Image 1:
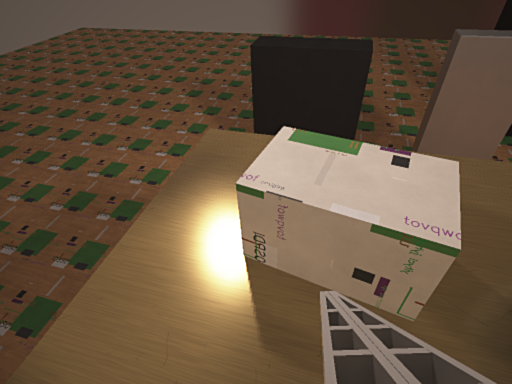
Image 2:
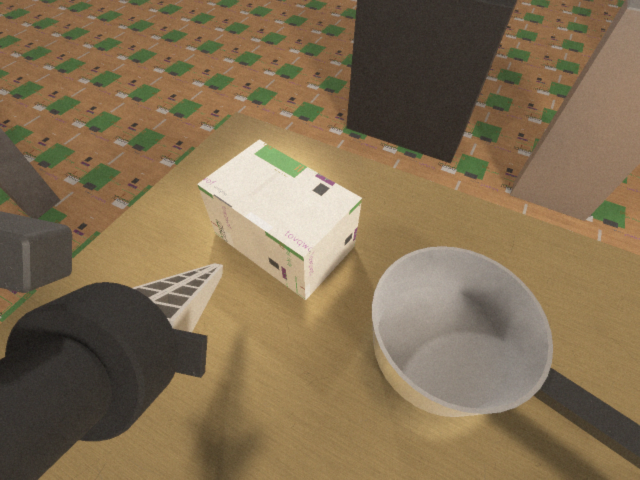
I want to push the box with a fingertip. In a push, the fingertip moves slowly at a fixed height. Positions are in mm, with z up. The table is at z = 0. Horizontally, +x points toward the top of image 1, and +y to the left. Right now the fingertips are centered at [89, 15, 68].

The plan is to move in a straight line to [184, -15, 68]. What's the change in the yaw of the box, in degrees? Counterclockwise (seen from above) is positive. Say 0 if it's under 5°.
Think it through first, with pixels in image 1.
The push goes from [327, 300] to [344, 182].
In image 1, it goes mostly up.
The center of mass is at [341, 212]. Projected to the push's height, it's at [346, 186].
The push's line passes through the center of mass.
Pushing up, through the center of mass, slides it with almost no turn.
Answer: 0

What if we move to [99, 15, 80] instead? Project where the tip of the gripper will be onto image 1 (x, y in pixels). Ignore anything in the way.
[327, 269]

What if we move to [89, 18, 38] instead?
[316, 327]

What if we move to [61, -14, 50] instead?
[395, 371]

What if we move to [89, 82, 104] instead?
[184, 261]

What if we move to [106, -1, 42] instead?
[343, 295]

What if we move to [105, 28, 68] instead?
[298, 274]

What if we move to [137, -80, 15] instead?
[436, 274]
